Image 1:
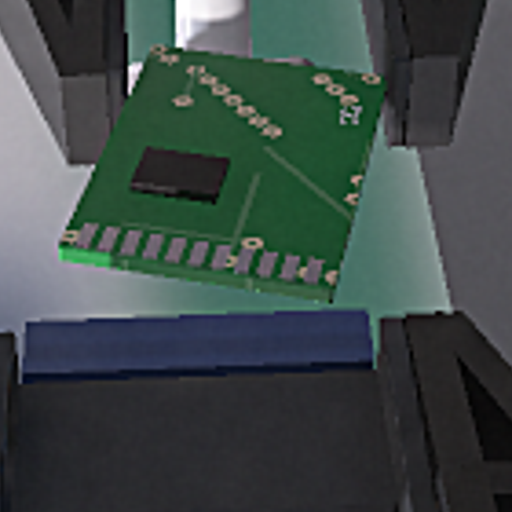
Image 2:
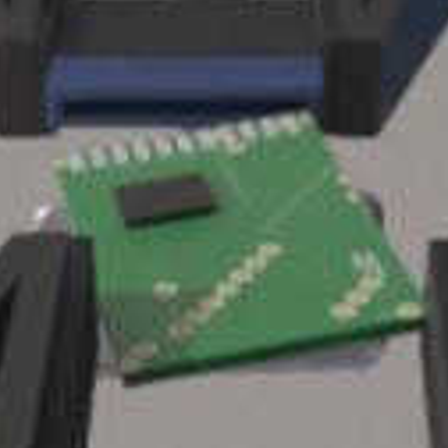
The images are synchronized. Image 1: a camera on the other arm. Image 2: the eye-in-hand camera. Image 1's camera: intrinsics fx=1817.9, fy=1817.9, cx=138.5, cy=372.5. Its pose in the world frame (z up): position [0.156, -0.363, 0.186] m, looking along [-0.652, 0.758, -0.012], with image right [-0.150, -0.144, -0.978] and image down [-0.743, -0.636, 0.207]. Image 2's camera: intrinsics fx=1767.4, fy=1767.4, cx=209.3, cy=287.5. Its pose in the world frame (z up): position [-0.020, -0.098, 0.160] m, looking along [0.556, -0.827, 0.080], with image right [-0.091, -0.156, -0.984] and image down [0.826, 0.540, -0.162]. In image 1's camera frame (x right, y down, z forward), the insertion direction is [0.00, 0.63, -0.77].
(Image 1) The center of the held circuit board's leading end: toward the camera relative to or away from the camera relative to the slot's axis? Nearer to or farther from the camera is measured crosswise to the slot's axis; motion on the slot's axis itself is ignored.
Away

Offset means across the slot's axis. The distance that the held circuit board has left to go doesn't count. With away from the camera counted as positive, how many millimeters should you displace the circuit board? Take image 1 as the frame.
-2.0 mm

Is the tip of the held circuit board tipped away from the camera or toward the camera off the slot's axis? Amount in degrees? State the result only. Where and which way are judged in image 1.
Toward, 1.0°

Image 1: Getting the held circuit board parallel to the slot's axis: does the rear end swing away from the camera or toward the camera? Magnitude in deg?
Toward, 1.0°

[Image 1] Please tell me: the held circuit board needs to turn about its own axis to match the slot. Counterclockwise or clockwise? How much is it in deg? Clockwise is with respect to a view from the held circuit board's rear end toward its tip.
Clockwise, 4.2°

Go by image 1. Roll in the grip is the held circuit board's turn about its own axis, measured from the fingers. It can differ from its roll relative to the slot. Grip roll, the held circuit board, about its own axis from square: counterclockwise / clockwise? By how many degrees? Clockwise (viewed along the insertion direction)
Counterclockwise, 4.4°
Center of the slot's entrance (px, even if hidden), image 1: (196, 334)
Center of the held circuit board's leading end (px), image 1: (193, 275)
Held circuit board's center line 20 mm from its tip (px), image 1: (237, 154)
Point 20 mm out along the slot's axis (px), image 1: (191, 195)
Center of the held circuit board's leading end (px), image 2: (180, 140)
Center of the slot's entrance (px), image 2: (184, 108)
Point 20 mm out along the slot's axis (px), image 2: (179, 208)
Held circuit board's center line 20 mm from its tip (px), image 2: (229, 243)
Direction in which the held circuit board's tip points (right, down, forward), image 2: [-0.22, -0.50, 0.84]
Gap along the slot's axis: 10.8 mm
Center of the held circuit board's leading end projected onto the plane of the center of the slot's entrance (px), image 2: (183, 89)
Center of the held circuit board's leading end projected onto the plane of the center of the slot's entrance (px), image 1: (196, 354)

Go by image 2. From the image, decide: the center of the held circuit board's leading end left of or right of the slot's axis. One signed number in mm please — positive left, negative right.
+0.2
